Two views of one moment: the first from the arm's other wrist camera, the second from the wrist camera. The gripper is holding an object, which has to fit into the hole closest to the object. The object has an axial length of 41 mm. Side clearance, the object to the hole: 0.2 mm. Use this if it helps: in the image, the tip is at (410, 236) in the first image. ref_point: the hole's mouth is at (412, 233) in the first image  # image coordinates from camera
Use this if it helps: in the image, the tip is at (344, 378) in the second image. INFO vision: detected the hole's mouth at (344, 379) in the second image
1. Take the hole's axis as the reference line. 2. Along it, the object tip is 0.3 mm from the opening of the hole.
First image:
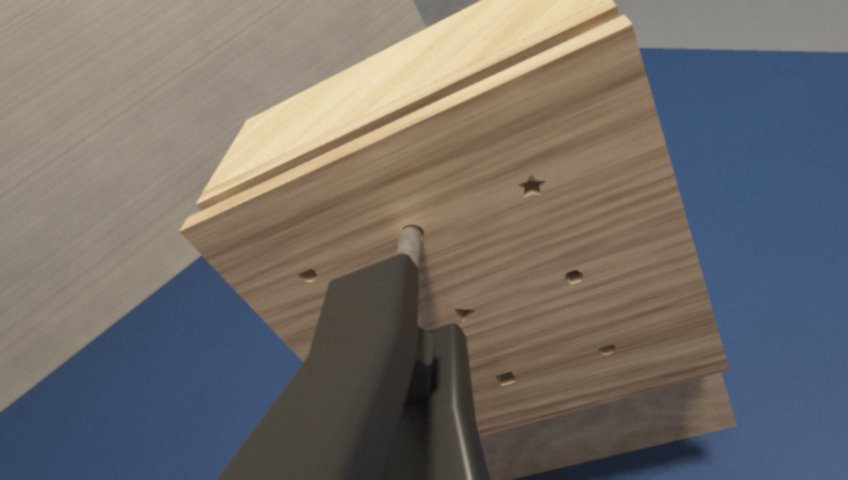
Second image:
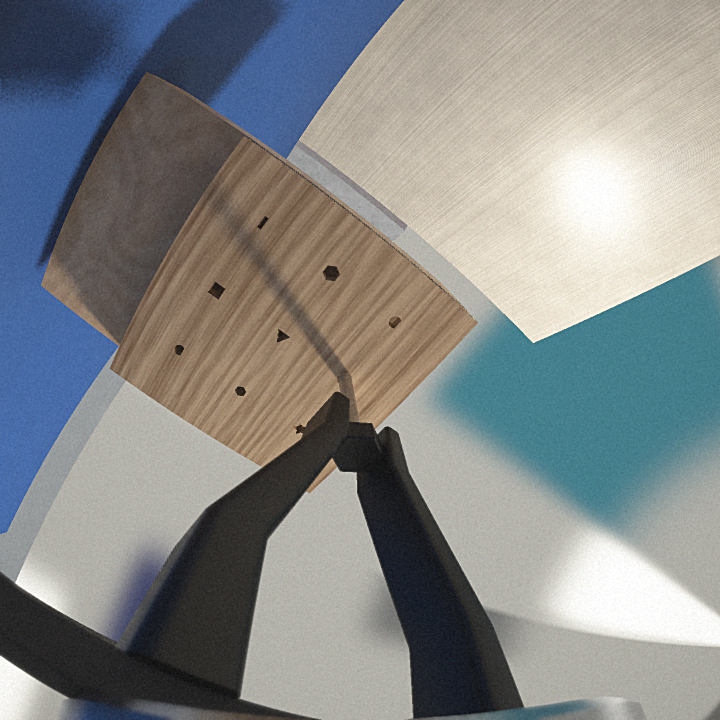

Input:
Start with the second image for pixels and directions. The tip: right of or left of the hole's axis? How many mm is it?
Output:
0 mm
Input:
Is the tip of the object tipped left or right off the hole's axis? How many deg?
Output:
4° left
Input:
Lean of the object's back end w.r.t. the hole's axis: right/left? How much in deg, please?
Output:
4° right
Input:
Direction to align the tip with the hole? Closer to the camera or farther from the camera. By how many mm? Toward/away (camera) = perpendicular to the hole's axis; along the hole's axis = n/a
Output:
1 mm farther
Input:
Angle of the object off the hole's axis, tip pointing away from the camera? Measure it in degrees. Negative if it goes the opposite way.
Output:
-3
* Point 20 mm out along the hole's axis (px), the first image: (408, 297)
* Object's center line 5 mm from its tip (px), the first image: (408, 249)
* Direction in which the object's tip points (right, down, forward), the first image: [0.06, -0.55, 0.83]
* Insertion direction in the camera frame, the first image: [0.03, -0.61, 0.79]
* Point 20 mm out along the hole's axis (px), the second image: (345, 410)
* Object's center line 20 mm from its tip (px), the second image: (350, 411)
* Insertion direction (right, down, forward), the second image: [-0.05, -0.43, 0.90]
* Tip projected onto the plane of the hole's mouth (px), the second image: (344, 378)
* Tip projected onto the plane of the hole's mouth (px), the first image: (410, 235)
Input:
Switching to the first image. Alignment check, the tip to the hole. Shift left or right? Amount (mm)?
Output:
0 mm
